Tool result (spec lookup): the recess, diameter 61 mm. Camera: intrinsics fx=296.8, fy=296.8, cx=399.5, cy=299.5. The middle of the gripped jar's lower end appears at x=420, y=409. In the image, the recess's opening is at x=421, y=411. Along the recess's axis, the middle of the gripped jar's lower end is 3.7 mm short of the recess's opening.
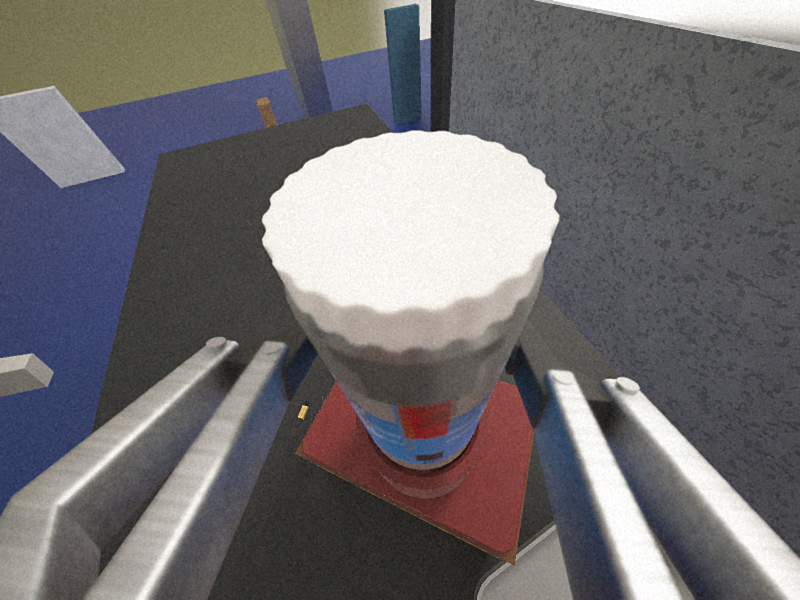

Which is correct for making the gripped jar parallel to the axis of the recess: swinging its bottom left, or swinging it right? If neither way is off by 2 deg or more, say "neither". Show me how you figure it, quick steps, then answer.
Bottom at x=420, y=409
50 mm back along its center line: x=418, y=372
If it were straight, that would be at x=418, y=372
The difference has a component of 0.1 px right
At about 2.35 px/mm, that's 0.1 / 2.35 = 0.0 mm
Its tail end leans asin(0.0 / 50) = 0° that way
Final answer: neither
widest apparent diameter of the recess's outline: 111 px
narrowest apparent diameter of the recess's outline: 107 px
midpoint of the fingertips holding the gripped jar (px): x=416, y=324
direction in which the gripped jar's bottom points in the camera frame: [0.08, 0.61, 0.79]
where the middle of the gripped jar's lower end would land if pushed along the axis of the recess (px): x=421, y=411
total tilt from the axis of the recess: 0 deg
